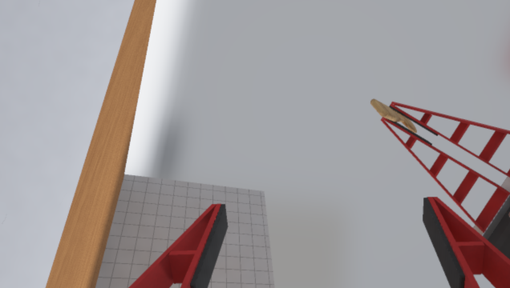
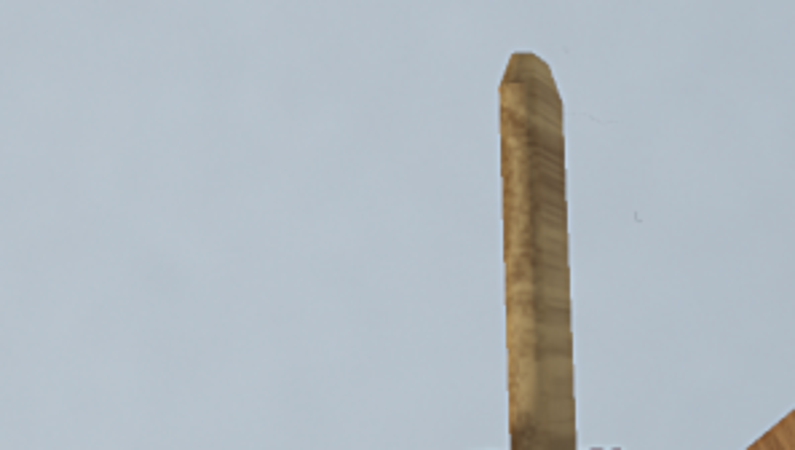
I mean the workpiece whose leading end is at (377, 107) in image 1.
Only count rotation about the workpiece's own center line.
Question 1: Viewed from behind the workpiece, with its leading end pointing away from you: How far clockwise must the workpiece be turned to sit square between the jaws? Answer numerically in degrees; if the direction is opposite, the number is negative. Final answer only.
16
